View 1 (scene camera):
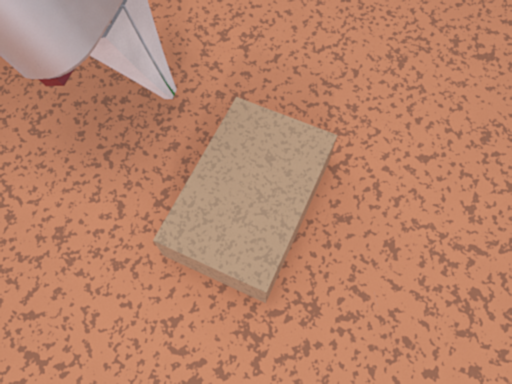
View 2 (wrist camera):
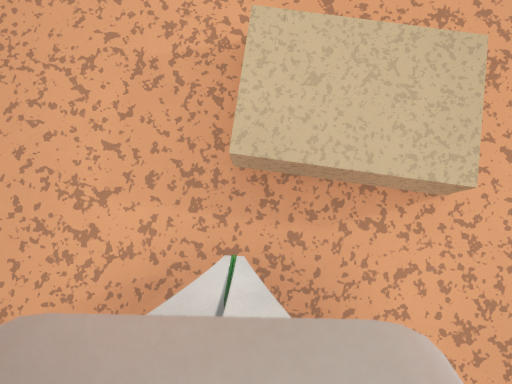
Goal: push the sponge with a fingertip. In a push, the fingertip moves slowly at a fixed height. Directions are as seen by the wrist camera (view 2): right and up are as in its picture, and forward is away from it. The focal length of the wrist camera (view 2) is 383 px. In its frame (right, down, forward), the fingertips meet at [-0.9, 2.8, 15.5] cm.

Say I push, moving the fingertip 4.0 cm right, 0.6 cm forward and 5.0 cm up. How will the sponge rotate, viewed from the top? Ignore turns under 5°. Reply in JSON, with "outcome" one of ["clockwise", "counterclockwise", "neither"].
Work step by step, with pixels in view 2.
The push goes from [234, 260] to [329, 139].
In view 2, it goes mostly up.
The center of mass is at [352, 104].
The push's line passes through the center of mass.
Pushing up, through the center of mass, slides it with almost no turn.
Answer: {"outcome": "neither"}
